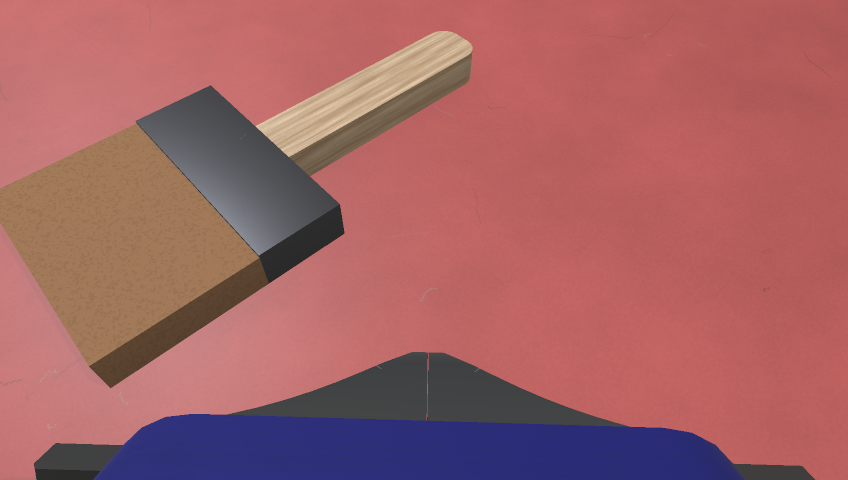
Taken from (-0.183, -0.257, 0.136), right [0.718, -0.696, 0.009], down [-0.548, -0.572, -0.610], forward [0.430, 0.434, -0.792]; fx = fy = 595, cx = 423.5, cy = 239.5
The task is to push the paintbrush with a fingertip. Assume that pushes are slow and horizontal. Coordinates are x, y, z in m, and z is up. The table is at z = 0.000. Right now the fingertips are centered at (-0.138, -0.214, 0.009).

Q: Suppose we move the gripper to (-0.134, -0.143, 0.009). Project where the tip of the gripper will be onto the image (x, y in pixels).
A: (266, 189)

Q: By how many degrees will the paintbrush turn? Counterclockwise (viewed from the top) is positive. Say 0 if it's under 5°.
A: 0
